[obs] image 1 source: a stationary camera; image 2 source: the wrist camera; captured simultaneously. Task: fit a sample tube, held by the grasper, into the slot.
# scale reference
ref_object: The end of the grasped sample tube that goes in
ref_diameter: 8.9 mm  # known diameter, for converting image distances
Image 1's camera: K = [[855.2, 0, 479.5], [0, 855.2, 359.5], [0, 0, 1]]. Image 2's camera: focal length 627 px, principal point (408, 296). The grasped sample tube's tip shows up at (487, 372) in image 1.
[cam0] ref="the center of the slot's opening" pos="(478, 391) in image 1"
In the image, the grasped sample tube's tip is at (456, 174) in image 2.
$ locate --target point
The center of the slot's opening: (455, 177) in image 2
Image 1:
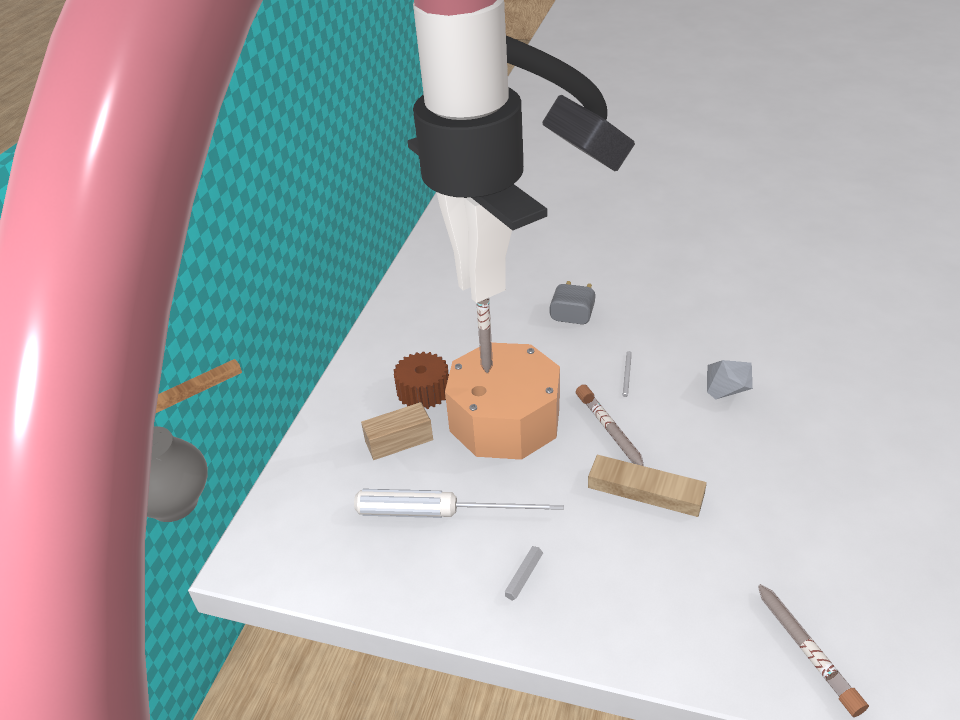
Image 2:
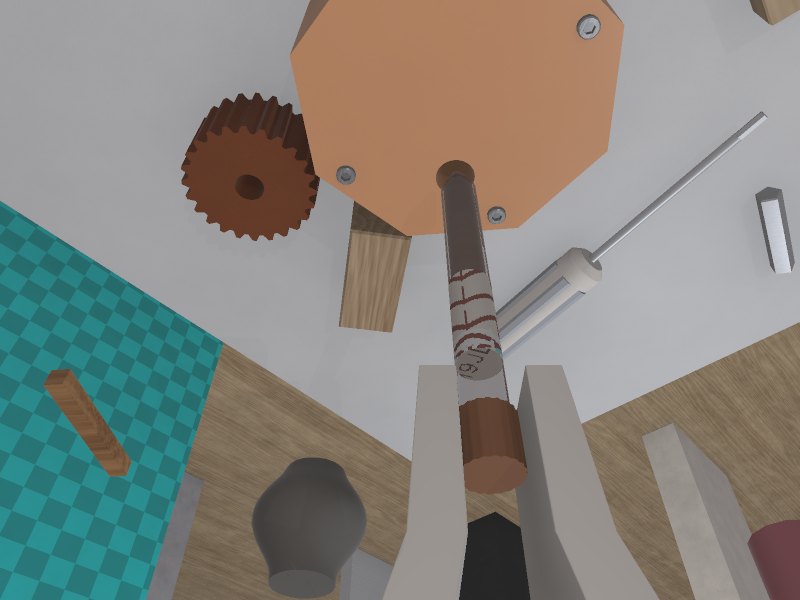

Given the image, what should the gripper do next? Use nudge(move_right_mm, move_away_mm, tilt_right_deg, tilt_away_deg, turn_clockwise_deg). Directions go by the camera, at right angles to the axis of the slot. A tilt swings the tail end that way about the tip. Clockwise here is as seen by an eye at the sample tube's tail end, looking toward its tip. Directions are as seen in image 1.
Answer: nudge(-7.2, -5.0, 0, 0, 0)
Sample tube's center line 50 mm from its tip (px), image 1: (484, 319)
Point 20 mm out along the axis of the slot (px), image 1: (477, 371)
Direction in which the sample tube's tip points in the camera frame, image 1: [0.05, 0.75, 0.66]
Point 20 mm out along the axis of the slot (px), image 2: (459, 217)
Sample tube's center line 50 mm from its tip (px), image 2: (471, 302)
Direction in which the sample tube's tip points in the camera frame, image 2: [-0.01, -0.67, 0.74]
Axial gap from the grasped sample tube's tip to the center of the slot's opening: 13 mm
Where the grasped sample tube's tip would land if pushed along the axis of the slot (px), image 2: (453, 150)
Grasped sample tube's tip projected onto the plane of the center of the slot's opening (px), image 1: (488, 385)
